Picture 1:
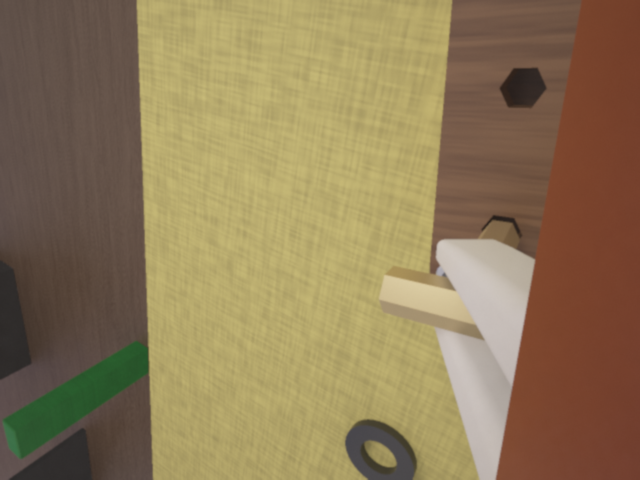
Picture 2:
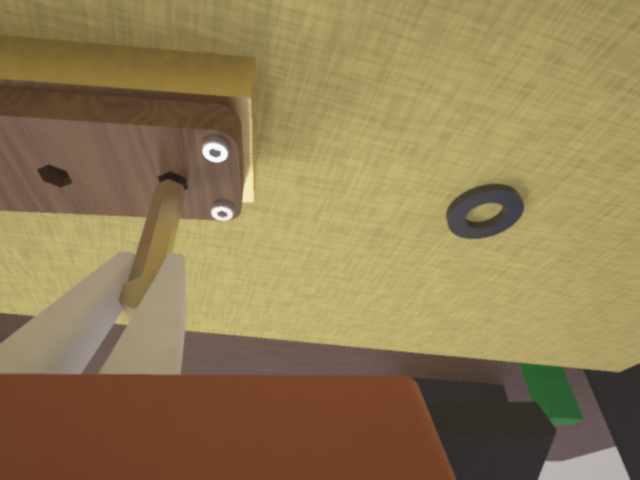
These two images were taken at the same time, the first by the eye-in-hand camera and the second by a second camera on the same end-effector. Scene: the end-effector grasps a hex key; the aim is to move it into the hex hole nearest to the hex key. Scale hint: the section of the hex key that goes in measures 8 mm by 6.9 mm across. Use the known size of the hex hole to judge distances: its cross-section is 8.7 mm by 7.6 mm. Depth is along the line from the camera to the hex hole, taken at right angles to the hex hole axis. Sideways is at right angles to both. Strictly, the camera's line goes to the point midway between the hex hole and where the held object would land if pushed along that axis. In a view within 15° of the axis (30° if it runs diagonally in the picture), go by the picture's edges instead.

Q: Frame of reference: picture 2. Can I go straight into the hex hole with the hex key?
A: Yes. It's lined up and straight, so guide it straight in.
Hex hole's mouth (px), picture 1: (501, 232)
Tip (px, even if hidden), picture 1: (500, 235)
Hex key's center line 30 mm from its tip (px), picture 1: (469, 294)
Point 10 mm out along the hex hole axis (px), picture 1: (493, 247)
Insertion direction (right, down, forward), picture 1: [0.50, -0.30, 0.81]
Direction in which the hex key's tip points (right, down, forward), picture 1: [0.50, -0.31, 0.81]
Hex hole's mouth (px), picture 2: (173, 182)
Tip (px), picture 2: (171, 188)
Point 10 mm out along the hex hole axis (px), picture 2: (165, 209)
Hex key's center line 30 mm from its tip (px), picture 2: (146, 282)
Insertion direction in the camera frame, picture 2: [-0.04, -0.78, 0.62]
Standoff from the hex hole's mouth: 2.4 mm
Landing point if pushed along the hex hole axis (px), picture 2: (173, 182)
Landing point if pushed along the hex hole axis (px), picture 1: (502, 232)
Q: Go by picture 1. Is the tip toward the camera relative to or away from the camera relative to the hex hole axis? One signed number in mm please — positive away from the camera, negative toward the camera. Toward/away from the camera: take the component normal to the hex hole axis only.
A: -0.1
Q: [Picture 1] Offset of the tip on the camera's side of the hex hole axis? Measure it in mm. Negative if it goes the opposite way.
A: 0.1
